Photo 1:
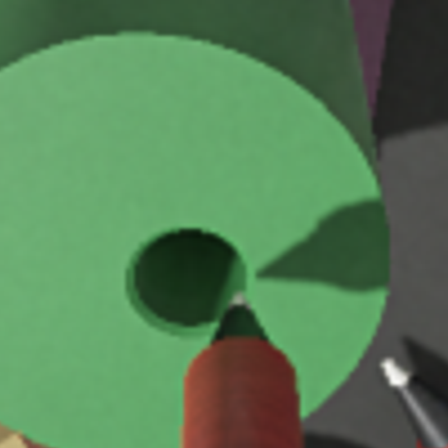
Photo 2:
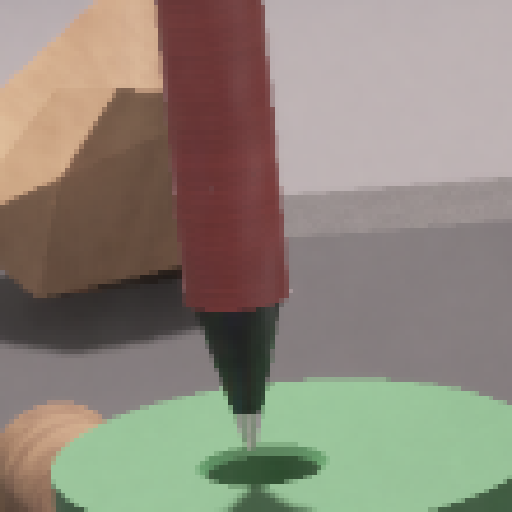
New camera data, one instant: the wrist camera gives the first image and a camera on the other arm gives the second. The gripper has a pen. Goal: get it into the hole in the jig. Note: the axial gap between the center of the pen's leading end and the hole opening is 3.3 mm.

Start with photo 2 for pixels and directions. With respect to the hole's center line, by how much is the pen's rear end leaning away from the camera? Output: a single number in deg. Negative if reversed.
0

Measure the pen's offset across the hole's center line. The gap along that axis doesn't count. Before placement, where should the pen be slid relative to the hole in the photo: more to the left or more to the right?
It should be slid more to the right.

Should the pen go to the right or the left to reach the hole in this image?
The right

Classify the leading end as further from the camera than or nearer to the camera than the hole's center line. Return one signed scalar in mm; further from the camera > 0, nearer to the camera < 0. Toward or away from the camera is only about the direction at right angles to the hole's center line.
-4.7

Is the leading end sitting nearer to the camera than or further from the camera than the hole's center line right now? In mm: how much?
Nearer, 4.7 mm
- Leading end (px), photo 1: [239, 297]
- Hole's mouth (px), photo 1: [190, 282]
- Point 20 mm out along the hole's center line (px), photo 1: [185, 399]
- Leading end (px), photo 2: [250, 447]
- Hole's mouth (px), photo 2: [262, 464]
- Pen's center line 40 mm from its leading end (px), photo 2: [212, 38]
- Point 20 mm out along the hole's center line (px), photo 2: [244, 267]
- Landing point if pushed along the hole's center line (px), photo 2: [254, 480]
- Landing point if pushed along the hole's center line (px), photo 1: [239, 280]
